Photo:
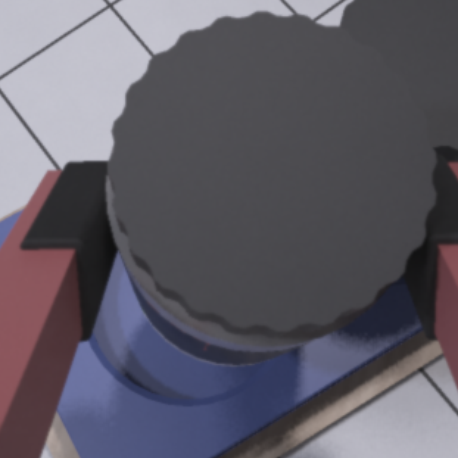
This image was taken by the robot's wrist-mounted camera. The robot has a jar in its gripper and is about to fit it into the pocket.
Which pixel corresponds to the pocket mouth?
(187, 292)

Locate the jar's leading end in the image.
(230, 262)

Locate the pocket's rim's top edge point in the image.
(186, 196)

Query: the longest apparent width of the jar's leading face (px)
185

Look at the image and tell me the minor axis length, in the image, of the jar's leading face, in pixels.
180

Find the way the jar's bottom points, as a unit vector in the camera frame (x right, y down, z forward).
[0.00, 0.31, 0.95]

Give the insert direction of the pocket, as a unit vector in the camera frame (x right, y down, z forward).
[0.03, 0.42, 0.91]

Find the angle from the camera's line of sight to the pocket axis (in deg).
13

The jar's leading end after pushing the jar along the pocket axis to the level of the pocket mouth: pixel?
(227, 301)

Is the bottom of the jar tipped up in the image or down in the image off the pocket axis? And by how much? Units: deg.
7 degrees up

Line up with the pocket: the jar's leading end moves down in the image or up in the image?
Up

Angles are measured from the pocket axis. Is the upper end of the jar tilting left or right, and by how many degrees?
Right, 2 degrees
